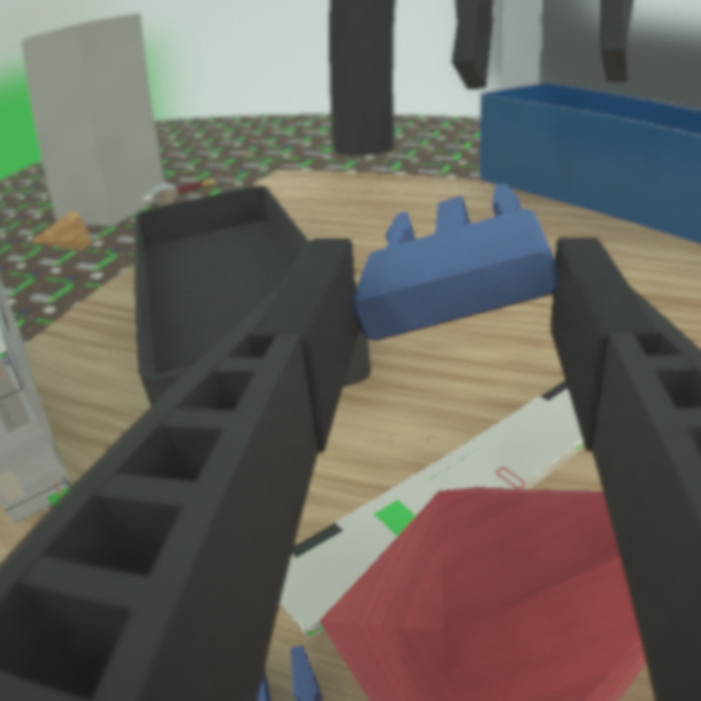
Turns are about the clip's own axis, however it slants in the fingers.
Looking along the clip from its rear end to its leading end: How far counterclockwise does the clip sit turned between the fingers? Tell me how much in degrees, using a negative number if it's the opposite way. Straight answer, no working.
+16
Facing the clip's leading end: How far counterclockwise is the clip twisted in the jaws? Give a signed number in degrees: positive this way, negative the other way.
-16
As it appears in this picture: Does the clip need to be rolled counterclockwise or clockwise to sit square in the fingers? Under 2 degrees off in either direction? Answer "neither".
clockwise
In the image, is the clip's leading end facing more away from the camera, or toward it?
away
